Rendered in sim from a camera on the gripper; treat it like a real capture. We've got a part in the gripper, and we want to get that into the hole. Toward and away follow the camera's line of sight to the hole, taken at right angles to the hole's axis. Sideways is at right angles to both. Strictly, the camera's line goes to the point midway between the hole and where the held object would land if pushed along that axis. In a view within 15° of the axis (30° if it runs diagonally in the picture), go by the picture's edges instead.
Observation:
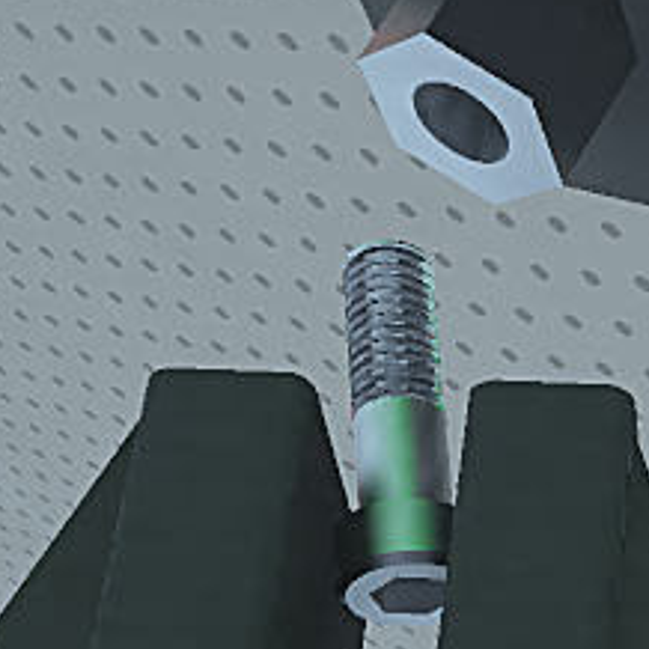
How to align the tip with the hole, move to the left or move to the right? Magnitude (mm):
Left, 1 mm

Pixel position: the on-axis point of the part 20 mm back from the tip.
(412, 590)

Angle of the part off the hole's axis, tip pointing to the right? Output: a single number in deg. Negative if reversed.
-28.3

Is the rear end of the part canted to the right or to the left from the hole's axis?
Right

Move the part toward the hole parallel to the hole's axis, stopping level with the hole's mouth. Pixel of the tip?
(481, 119)

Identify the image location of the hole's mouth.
(461, 123)

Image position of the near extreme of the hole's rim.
(476, 98)

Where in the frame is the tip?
(387, 265)

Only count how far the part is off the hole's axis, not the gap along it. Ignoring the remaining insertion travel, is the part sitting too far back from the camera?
No.

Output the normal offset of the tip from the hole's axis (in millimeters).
2 mm
